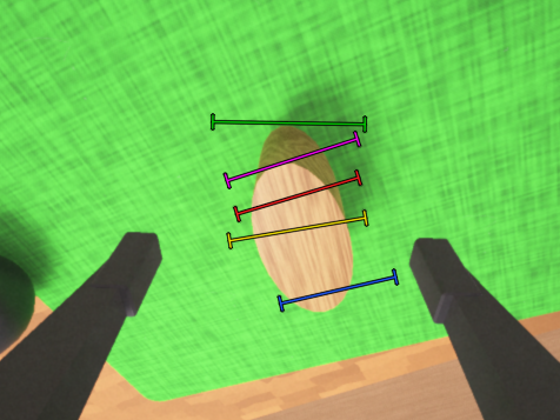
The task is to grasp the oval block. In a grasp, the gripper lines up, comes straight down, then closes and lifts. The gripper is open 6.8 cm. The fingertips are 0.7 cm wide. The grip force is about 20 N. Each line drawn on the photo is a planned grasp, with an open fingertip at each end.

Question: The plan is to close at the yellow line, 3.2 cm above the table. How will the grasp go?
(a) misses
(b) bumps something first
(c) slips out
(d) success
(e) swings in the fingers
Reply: d
